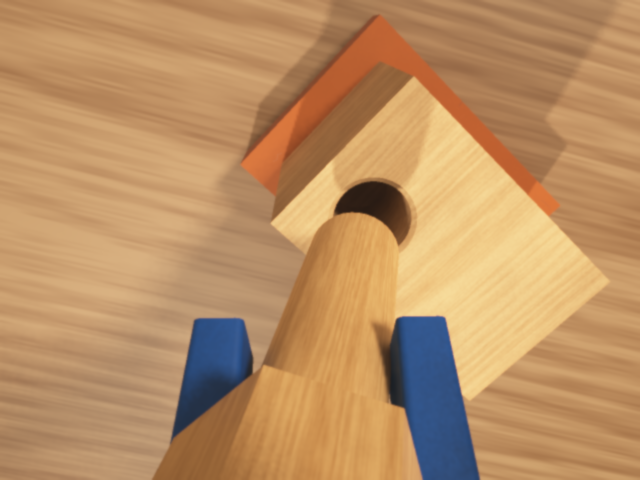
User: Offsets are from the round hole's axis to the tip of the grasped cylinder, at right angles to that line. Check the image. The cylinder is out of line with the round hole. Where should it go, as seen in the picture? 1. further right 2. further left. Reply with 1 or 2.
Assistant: 1
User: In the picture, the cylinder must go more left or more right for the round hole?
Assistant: More right
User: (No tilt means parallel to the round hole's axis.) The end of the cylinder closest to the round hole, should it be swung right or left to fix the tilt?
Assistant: It should be swung left.
